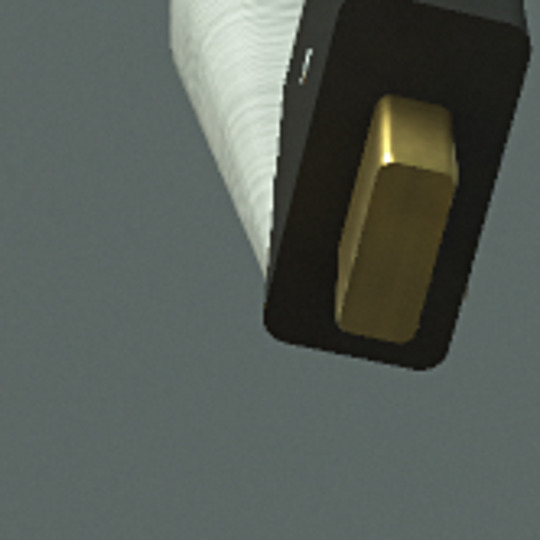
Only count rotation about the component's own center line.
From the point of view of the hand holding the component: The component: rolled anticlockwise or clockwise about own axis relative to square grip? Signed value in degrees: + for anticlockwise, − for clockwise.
11
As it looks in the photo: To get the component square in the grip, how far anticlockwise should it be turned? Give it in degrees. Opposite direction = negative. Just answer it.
11
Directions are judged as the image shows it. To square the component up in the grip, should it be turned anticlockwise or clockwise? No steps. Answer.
anticlockwise
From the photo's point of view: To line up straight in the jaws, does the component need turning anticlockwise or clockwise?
anticlockwise
